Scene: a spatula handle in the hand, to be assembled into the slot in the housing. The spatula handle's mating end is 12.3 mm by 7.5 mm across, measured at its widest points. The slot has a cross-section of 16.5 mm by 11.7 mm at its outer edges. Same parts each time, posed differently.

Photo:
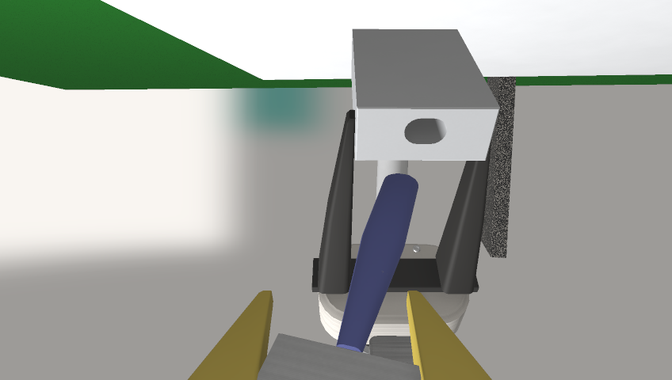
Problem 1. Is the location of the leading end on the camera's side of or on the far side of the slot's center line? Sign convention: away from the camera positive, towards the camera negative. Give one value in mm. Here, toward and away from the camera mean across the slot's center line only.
1.4

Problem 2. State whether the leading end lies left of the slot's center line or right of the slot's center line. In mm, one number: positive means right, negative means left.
-12.0

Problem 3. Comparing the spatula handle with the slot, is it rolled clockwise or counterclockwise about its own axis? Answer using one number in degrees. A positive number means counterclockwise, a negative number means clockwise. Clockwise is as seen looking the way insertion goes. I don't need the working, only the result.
0
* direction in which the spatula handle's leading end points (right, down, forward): [0.26, -0.47, 0.84]

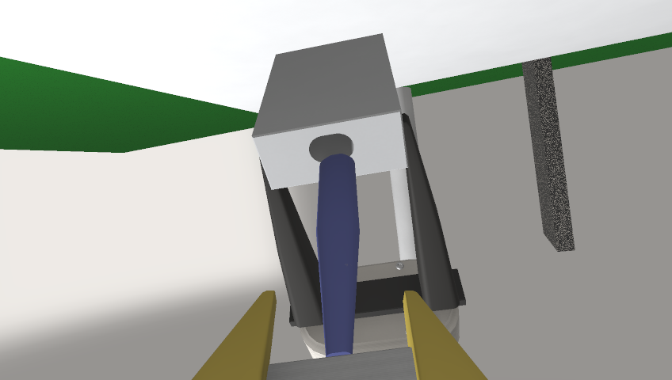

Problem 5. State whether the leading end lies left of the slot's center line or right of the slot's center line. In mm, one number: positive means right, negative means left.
2.1

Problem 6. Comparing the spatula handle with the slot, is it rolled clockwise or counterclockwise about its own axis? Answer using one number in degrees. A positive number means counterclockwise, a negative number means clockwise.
0
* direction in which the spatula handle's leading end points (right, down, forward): [-0.01, -0.58, 0.81]

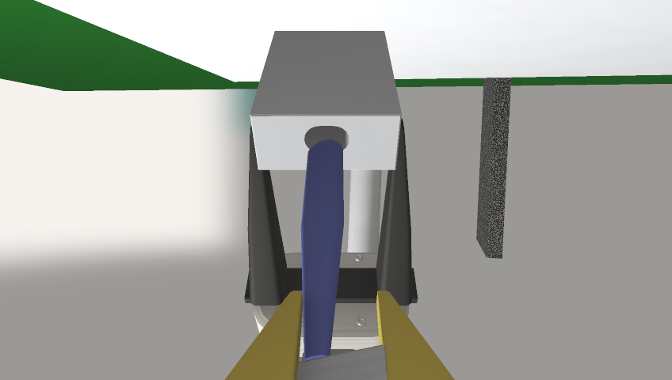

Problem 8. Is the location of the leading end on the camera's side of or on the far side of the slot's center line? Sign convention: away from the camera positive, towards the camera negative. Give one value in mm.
-4.3

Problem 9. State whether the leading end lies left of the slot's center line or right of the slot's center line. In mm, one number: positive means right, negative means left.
-0.3

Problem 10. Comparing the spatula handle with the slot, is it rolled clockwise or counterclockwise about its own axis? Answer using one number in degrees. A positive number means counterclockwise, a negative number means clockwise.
22
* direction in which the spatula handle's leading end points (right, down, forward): [0.00, -0.65, 0.76]

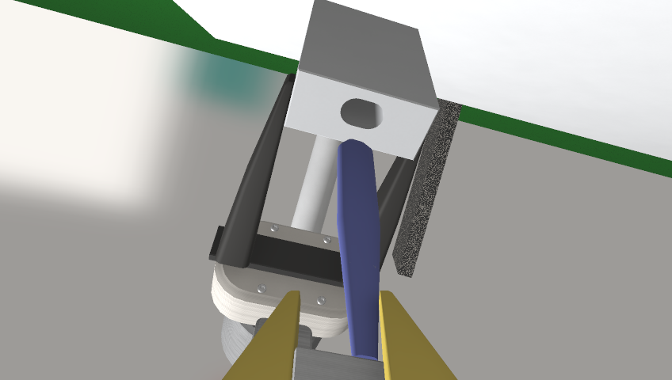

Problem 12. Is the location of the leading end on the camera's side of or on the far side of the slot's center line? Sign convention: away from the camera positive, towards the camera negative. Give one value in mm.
1.2

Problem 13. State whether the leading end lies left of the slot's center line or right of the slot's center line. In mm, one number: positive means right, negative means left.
-2.6

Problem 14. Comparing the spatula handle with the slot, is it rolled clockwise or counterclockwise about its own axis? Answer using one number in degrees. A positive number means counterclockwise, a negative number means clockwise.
-3
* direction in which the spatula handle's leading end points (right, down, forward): [0.00, -0.65, 0.76]

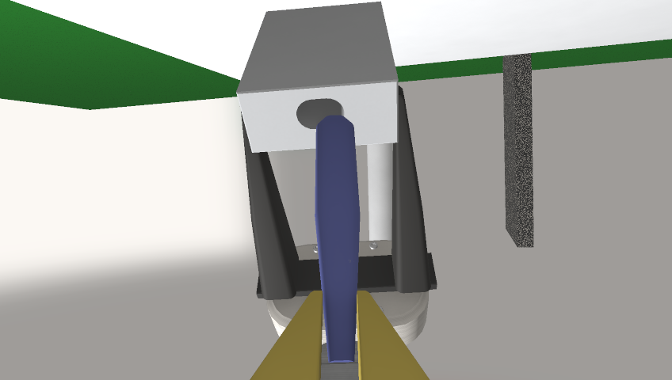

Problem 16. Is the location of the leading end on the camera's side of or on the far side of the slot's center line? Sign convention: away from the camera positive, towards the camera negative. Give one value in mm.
-2.4

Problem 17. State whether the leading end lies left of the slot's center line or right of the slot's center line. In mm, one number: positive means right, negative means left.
4.9

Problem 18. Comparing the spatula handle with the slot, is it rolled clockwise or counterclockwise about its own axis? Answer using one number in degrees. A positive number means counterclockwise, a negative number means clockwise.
-5
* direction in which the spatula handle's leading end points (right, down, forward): [-0.03, -0.76, 0.65]

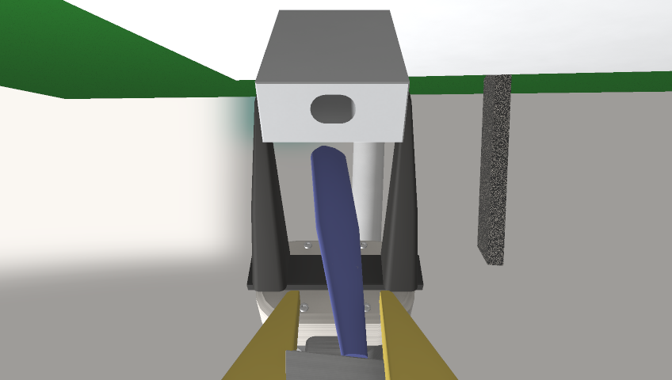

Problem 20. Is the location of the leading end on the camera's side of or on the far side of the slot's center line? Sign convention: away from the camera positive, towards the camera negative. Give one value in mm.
8.3

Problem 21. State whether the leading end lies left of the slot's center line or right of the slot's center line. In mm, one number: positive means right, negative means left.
-1.5

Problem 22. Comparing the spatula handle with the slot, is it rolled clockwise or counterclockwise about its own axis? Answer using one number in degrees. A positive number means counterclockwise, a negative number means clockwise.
-19
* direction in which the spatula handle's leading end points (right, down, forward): [-0.09, -0.62, 0.78]

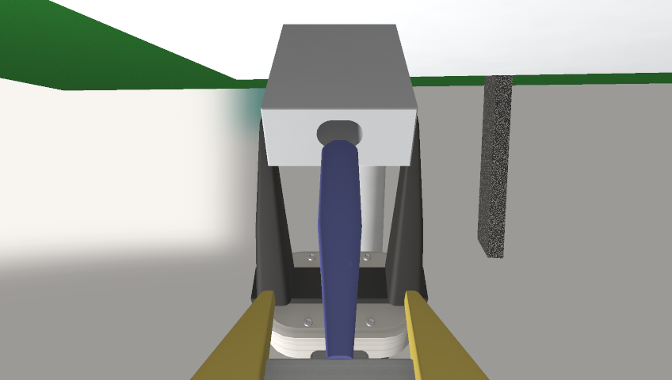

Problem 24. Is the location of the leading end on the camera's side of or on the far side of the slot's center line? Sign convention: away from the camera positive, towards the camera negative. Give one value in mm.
0.0

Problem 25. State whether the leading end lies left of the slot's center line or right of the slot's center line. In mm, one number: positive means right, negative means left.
0.0

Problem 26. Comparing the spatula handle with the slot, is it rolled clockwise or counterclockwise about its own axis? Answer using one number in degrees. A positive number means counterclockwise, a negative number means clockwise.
0
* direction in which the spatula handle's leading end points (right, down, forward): [0.00, -0.65, 0.76]

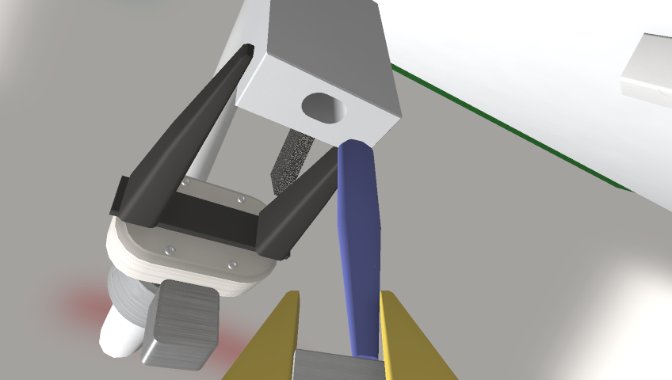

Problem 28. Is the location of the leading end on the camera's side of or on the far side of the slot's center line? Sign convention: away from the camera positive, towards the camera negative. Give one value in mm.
7.0

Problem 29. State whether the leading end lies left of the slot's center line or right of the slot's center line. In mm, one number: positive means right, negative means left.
9.6

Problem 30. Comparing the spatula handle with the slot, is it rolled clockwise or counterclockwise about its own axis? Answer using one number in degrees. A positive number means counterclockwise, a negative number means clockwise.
17
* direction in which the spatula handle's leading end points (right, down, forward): [0.00, -0.65, 0.76]
